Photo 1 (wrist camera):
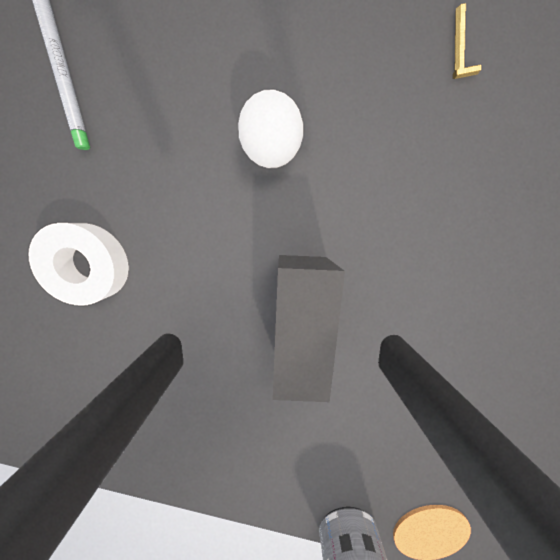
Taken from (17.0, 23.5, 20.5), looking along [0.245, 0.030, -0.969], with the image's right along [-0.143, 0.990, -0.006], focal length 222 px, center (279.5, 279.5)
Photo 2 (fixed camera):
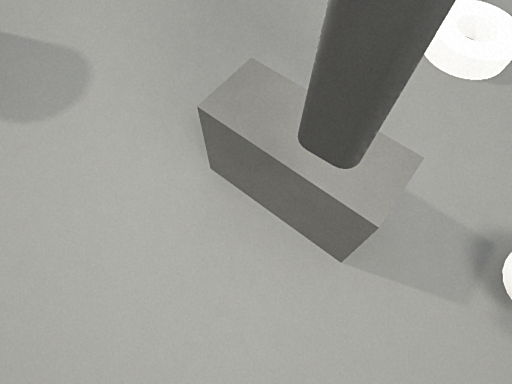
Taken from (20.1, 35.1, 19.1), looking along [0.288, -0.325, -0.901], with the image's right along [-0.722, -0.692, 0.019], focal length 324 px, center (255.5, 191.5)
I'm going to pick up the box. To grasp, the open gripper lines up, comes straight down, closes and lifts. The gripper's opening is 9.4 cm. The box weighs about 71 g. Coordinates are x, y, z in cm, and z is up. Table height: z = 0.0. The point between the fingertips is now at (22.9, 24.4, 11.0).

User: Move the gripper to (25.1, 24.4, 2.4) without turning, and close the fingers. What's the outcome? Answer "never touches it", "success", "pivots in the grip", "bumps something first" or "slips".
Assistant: success

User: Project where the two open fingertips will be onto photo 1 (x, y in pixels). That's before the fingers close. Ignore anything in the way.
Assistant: (224, 318) and (331, 318)

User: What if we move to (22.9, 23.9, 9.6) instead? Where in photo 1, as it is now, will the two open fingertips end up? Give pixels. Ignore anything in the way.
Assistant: (186, 336) and (359, 337)

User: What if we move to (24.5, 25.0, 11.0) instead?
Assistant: (194, 380) and (382, 382)

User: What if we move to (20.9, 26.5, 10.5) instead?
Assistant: (233, 314) and (428, 315)

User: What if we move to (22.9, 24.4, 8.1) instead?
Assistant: (203, 325) and (358, 326)
